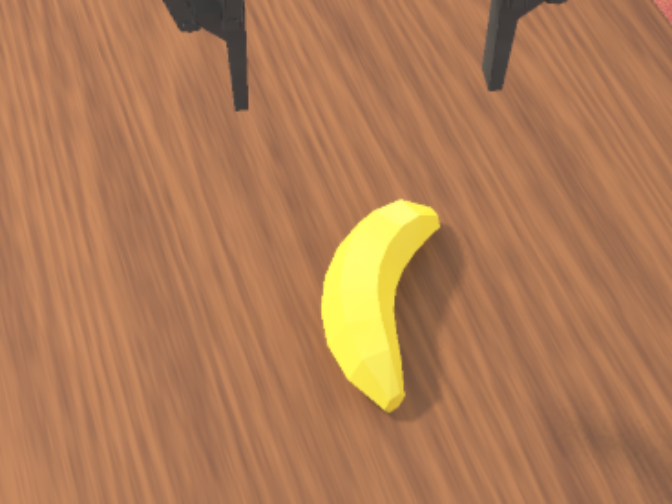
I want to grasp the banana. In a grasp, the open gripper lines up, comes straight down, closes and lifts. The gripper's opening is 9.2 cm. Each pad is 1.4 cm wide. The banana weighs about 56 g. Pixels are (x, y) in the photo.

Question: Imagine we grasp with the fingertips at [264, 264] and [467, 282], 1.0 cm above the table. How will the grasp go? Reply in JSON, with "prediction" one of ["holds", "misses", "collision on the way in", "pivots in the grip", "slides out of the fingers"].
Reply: {"prediction": "holds"}
